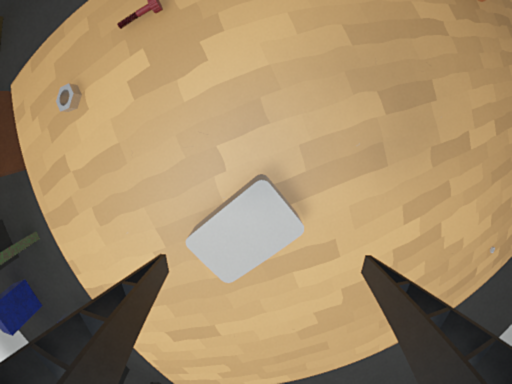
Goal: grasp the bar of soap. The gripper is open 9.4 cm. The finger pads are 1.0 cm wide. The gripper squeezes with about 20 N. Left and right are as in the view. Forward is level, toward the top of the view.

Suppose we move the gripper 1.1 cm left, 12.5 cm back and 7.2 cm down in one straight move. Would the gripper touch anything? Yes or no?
No

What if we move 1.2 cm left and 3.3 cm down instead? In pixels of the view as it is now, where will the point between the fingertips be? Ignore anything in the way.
[244, 236]

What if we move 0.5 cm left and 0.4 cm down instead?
[257, 263]

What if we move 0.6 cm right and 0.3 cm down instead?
[279, 264]
